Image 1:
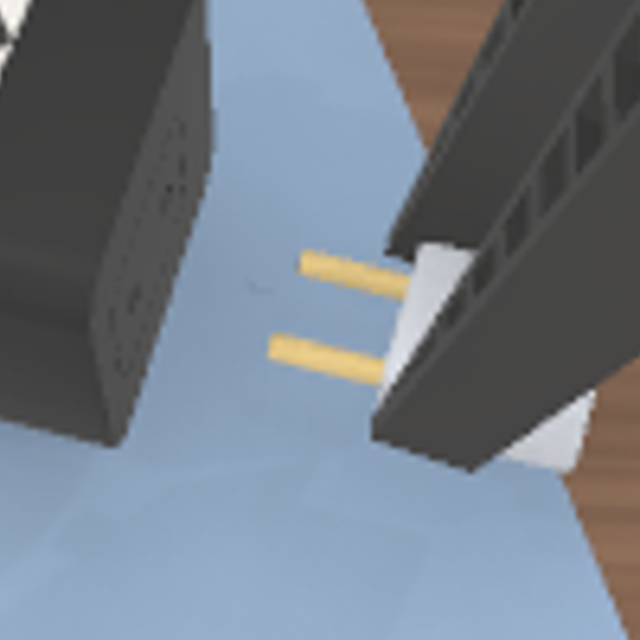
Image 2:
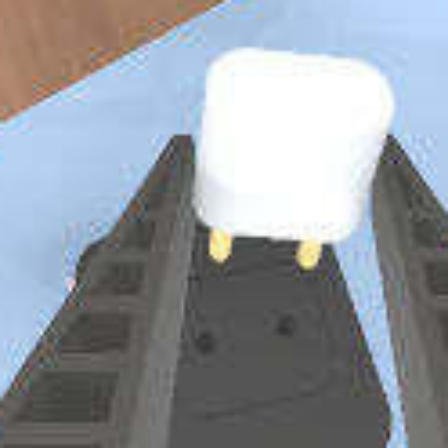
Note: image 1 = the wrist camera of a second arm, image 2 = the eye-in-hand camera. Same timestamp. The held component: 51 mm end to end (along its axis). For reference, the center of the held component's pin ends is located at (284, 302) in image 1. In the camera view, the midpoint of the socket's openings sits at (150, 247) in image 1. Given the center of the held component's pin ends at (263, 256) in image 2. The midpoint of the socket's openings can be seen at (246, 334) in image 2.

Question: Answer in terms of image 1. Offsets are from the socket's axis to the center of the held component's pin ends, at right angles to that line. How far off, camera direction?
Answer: 2.7 mm too far from the camera.

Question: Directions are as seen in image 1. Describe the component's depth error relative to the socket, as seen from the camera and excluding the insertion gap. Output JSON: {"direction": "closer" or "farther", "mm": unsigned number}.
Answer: {"direction": "farther", "mm": 2.7}

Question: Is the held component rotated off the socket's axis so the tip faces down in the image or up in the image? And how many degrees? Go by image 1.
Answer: up, 1°

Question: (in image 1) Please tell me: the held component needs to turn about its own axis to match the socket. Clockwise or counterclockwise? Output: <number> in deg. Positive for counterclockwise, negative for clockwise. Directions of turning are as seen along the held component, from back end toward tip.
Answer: 15

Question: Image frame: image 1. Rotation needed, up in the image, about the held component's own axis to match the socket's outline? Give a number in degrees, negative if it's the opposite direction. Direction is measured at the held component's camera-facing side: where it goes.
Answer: -15
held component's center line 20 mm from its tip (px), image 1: (404, 332)
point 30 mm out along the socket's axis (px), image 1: (330, 289)
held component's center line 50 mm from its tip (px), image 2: (301, 91)
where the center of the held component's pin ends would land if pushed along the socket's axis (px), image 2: (251, 315)
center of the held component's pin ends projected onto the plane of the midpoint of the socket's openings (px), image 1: (148, 270)
